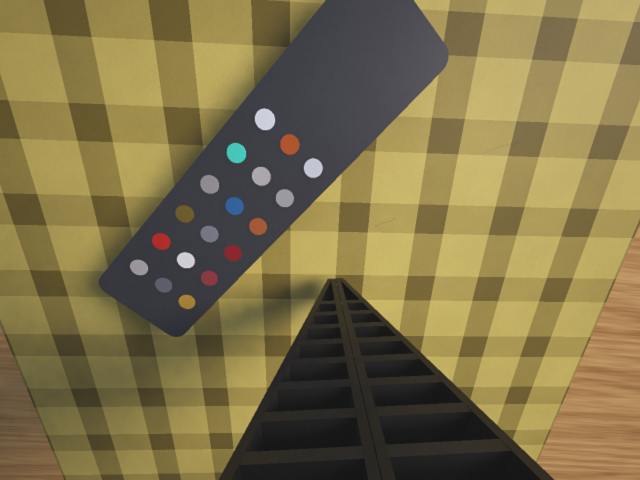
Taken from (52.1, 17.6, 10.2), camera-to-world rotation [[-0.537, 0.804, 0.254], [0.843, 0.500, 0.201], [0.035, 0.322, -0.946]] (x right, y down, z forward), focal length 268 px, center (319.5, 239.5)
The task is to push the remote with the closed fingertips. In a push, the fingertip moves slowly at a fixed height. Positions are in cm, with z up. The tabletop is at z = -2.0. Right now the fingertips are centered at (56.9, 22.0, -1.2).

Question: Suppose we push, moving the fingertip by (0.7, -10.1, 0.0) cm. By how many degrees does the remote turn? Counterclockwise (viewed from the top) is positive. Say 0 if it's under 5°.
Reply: -39

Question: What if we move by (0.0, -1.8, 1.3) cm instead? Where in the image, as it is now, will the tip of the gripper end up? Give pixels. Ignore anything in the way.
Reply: (302, 284)
